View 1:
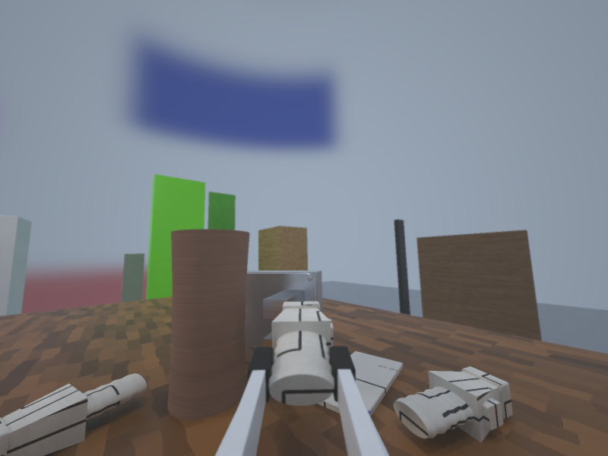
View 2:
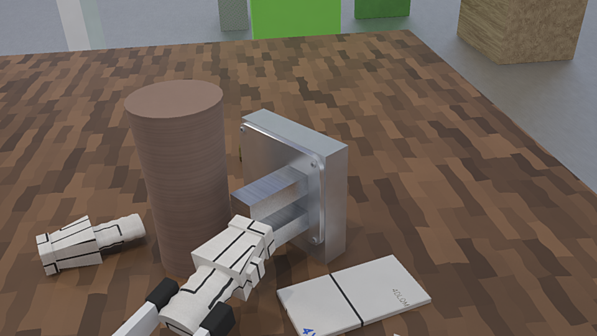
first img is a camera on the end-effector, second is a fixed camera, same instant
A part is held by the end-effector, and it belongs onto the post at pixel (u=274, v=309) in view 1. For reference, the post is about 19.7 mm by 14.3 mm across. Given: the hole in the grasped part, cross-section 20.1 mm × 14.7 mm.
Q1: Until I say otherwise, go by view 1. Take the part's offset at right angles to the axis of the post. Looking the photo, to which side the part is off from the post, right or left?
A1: Right
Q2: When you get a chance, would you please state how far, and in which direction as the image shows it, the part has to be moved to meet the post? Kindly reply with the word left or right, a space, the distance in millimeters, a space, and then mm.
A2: left 23.1 mm
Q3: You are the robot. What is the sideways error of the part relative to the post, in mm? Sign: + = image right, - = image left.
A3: +23.1 mm
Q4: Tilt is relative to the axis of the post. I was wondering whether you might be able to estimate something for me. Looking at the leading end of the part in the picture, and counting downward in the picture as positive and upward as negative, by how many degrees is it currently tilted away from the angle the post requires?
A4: -7.8°
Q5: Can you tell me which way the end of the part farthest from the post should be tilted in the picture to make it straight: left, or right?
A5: Left
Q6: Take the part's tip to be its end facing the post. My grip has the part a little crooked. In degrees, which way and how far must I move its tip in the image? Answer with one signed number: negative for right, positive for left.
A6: -16.4°
